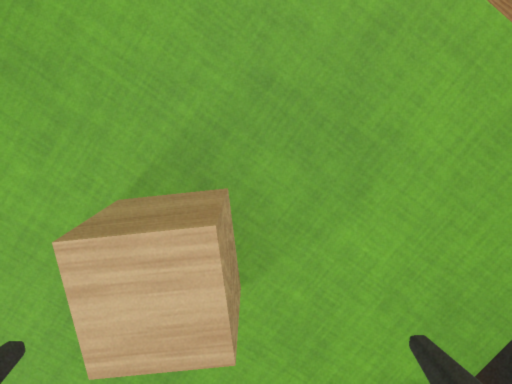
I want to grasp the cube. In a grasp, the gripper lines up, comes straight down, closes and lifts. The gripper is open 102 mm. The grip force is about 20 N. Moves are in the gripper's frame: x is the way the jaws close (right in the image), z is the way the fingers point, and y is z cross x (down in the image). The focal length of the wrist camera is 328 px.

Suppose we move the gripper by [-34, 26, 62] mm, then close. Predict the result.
It's held firmly, and lifts cleanly.
